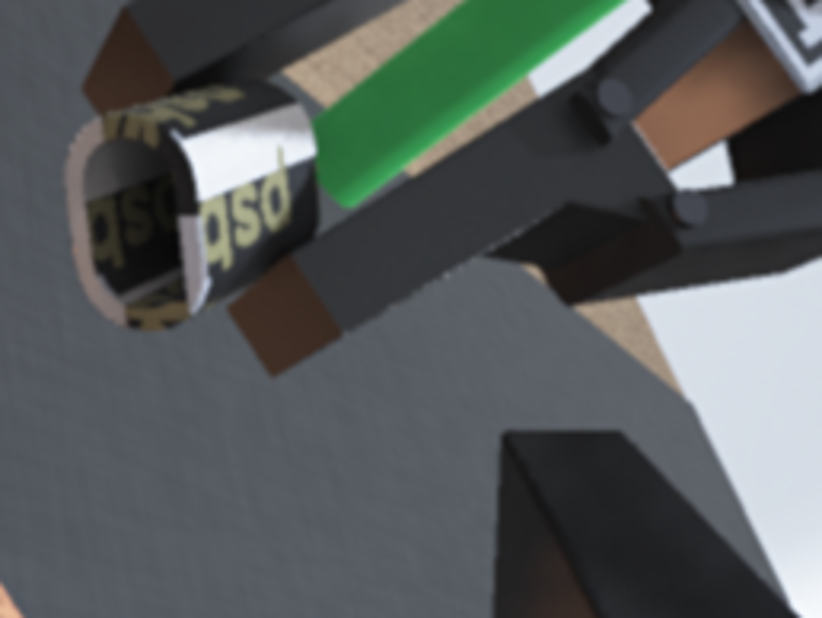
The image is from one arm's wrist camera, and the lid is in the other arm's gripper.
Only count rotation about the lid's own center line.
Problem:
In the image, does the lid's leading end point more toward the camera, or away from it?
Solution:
Toward
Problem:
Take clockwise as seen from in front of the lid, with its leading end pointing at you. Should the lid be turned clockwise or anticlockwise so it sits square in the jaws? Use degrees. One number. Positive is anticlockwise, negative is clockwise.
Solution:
32
